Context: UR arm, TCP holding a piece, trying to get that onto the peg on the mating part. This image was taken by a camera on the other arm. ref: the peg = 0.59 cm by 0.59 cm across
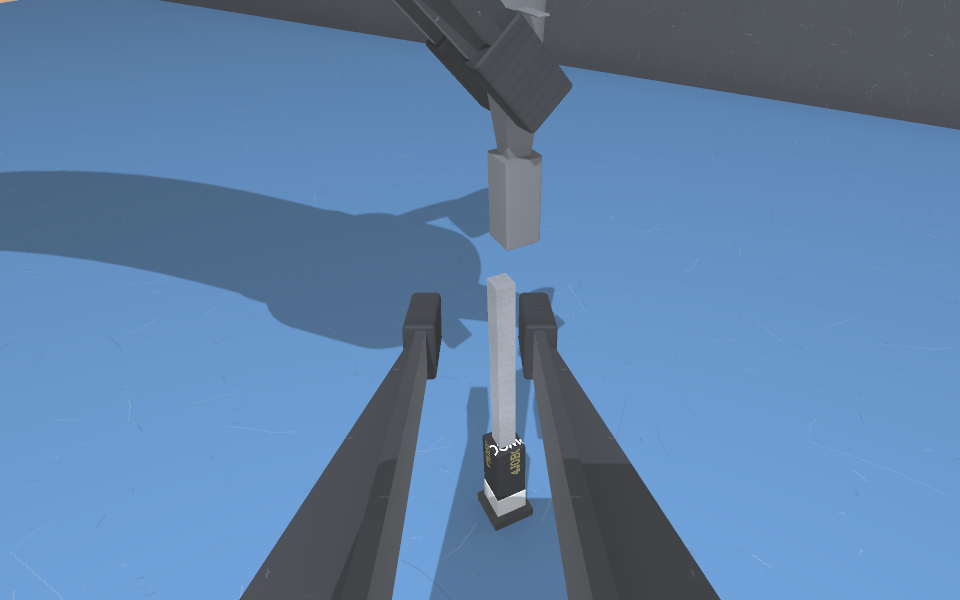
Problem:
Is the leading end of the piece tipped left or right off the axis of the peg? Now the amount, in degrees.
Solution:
0.0°
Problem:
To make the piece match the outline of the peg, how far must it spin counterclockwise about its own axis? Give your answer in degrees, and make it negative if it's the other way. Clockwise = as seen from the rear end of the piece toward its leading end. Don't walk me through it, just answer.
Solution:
-1.9
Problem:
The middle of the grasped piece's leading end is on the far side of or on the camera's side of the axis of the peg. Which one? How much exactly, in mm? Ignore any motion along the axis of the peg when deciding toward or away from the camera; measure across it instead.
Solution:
2.4 mm to the far side
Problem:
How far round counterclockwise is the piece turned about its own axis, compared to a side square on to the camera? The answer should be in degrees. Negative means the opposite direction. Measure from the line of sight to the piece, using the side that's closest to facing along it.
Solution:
29.8
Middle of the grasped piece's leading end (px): (514, 238)
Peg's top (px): (501, 280)
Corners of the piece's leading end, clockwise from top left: (488, 234), (521, 225), (540, 241), (507, 252)
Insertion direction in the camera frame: [0.04, 0.80, 0.59]
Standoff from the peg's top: 11.9 mm
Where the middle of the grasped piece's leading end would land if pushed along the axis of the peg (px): (514, 275)
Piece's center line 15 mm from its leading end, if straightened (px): (514, 185)
